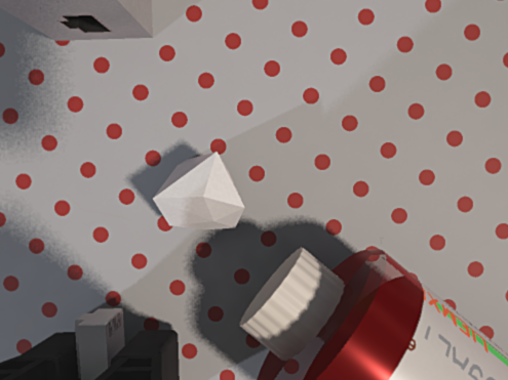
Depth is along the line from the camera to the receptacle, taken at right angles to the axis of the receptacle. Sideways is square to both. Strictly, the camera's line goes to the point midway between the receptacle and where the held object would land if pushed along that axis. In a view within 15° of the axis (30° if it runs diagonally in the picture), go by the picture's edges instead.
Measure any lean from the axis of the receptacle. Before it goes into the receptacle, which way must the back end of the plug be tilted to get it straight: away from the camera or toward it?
The back end must be tilted 2° toward the camera.
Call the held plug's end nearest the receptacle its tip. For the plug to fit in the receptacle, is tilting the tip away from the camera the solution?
Yes
